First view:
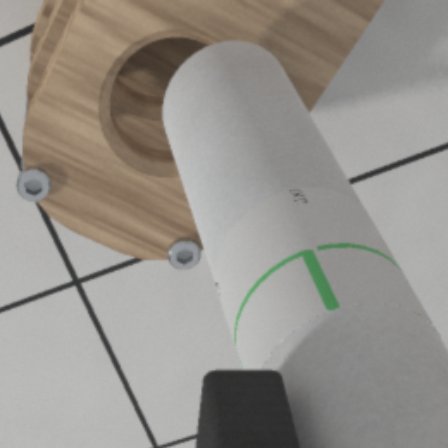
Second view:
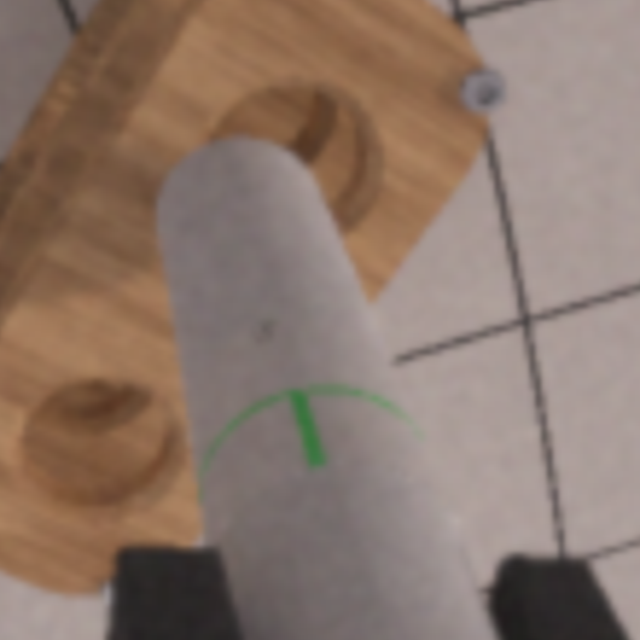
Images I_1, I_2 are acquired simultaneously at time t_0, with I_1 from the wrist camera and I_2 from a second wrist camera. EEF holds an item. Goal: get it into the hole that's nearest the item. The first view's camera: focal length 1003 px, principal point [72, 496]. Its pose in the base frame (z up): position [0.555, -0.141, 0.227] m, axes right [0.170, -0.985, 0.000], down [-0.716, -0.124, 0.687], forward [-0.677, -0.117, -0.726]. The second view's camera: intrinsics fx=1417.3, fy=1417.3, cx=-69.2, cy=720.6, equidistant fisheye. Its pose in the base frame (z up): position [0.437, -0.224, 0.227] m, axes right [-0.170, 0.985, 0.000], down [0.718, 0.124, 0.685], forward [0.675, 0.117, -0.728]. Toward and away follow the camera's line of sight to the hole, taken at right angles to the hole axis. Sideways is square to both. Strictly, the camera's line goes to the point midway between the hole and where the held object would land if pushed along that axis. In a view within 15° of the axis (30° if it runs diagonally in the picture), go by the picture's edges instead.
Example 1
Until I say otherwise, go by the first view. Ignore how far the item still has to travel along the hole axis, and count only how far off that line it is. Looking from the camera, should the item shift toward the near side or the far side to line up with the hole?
Far side
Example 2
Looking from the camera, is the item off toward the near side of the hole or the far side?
Near side
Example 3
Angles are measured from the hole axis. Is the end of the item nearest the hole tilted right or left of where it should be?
left
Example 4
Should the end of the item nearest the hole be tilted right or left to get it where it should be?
right
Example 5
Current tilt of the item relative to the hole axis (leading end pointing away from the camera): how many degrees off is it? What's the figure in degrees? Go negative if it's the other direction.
-2
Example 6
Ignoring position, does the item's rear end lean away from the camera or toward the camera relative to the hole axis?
away
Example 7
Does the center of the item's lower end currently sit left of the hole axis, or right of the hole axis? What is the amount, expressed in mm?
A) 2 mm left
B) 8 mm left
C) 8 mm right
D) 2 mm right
C
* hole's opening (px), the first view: [173, 107]
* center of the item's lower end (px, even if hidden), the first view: [224, 104]
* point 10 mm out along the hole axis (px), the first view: [178, 132]
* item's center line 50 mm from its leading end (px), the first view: [298, 270]
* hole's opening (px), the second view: [288, 169]
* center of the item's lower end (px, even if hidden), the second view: [238, 212]
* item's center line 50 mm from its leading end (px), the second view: [298, 421]
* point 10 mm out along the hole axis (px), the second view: [306, 199]
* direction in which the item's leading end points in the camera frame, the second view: [0.07, -0.68, 0.73]
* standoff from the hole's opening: 7 mm
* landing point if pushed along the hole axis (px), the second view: [228, 190]
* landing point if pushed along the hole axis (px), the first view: [220, 86]
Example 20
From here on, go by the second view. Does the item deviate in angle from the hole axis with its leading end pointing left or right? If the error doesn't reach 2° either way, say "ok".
right
